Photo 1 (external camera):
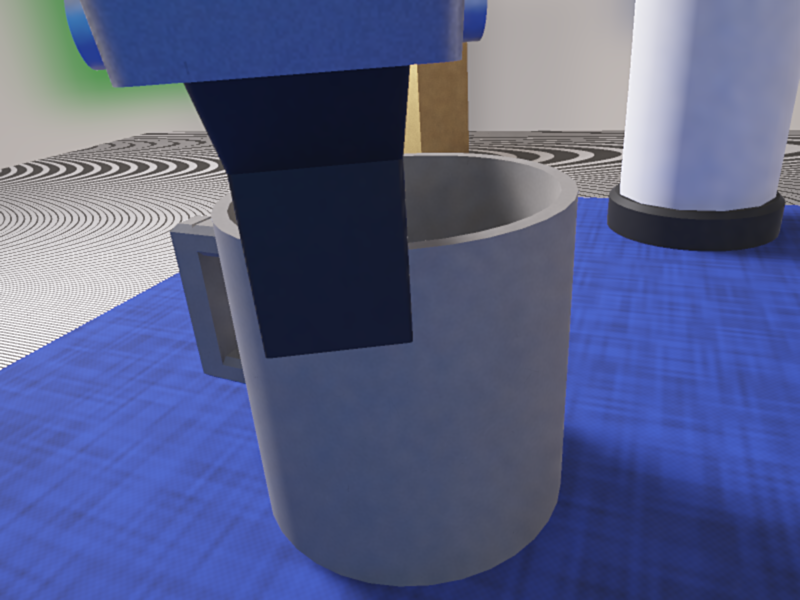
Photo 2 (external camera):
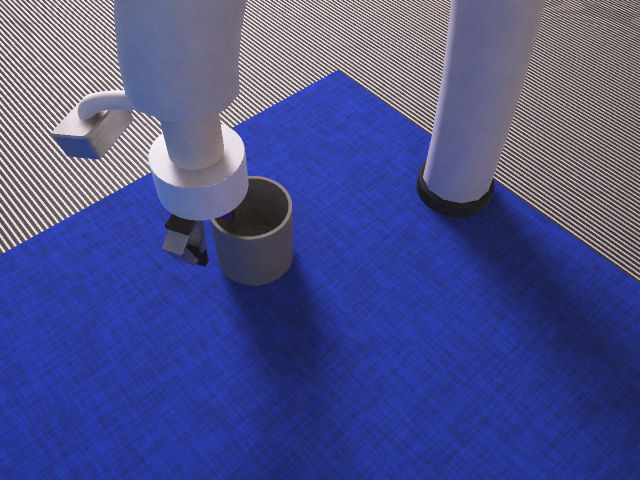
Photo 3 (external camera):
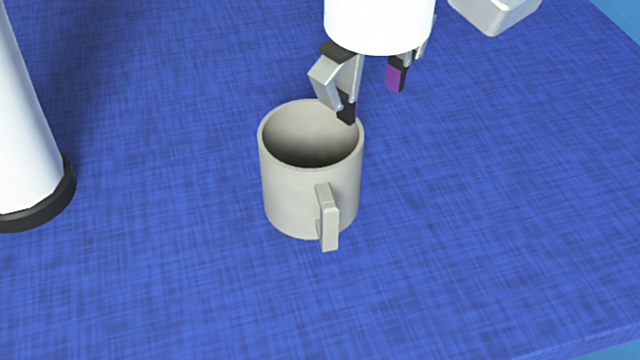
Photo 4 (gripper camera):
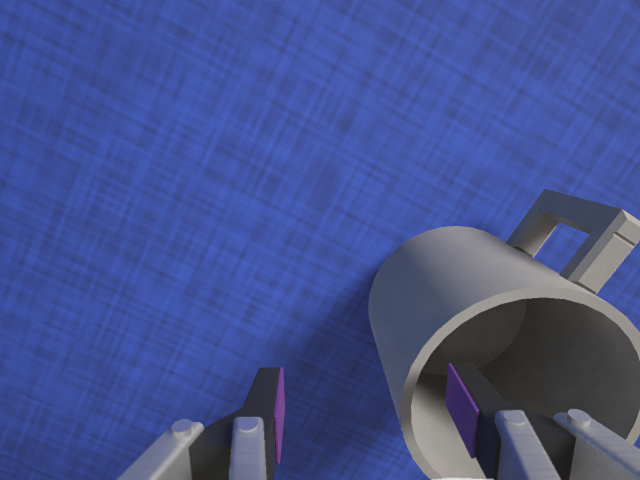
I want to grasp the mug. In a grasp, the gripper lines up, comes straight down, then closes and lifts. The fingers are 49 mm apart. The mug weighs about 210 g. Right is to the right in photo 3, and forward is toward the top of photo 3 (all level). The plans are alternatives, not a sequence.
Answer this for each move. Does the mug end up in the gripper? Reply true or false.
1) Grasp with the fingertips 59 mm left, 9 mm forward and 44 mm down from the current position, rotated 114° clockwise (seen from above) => true
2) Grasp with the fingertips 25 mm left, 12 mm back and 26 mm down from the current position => true
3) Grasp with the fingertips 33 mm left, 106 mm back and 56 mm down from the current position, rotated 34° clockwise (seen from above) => false
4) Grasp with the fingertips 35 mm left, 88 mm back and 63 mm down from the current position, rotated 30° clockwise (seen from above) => true
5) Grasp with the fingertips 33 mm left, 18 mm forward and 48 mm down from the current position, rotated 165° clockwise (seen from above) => true
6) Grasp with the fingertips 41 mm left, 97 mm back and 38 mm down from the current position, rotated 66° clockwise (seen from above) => false
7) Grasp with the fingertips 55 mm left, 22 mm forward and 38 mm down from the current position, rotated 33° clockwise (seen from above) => false
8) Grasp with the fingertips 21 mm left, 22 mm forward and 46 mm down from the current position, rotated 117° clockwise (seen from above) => false
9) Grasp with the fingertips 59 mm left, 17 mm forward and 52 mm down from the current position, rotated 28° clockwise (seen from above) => false
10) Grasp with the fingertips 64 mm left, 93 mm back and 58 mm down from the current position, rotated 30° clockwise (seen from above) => false
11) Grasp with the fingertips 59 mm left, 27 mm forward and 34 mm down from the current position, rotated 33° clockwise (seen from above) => false
